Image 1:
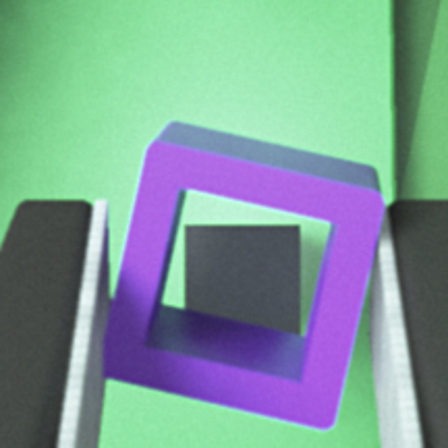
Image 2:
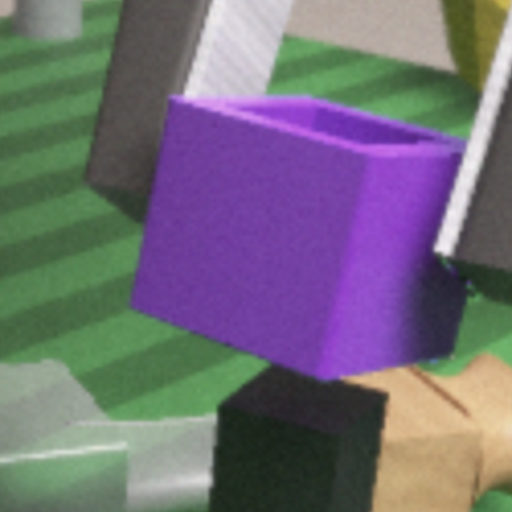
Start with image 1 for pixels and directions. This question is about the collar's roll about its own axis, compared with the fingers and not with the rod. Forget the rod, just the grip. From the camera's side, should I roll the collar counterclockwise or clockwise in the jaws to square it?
counterclockwise
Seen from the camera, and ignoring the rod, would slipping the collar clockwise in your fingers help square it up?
No
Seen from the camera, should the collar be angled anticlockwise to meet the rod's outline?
Yes
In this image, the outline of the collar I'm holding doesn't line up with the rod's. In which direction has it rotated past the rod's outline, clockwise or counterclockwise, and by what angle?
Clockwise, 13°.
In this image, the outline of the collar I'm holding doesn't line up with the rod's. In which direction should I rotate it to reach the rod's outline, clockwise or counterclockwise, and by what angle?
Counterclockwise, 13°.
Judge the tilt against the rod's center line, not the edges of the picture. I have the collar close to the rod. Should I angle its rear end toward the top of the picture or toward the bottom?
Top
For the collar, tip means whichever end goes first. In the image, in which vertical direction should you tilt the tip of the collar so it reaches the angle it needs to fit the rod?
Down
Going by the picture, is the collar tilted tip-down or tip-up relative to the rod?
tip-up
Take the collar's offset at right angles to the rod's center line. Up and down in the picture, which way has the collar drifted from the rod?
Up
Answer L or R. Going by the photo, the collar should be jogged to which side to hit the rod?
L
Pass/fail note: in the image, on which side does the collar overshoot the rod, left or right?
Right
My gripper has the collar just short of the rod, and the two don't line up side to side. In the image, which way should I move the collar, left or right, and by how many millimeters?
Left, 1 mm
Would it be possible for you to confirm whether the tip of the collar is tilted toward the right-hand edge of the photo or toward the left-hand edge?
It is tilted toward the right-hand edge.
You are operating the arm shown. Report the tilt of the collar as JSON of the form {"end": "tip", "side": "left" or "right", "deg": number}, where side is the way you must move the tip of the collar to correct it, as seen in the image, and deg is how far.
{"end": "tip", "side": "left", "deg": 3}
